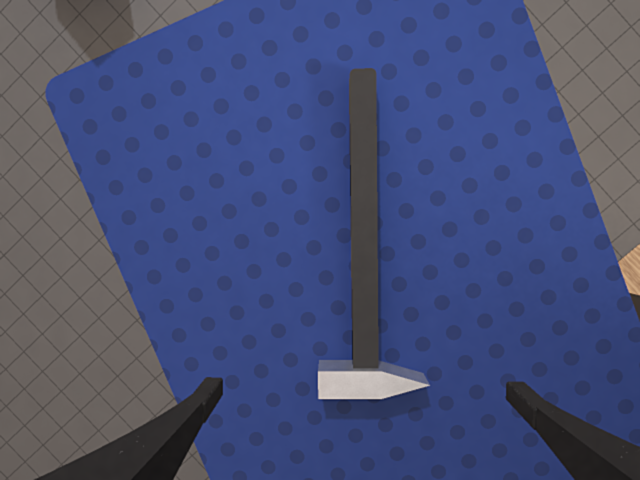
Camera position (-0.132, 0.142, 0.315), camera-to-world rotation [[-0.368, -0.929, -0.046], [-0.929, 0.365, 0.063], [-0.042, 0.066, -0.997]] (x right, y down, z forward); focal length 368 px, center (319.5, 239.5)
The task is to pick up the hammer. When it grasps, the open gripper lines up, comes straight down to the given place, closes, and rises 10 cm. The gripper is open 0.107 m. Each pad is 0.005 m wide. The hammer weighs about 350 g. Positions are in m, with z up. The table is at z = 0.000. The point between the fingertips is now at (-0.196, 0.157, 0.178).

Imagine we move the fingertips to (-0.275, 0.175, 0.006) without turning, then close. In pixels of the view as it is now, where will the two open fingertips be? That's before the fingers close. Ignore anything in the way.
(299, 383) and (424, 385)

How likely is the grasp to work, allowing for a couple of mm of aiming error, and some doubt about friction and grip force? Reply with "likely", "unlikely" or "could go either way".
could go either way

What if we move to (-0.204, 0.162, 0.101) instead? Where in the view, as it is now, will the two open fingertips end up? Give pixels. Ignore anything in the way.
(259, 341) and (441, 343)

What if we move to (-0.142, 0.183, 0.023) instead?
(227, 247) and (360, 246)

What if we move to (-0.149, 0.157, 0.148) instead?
(204, 263) and (438, 263)
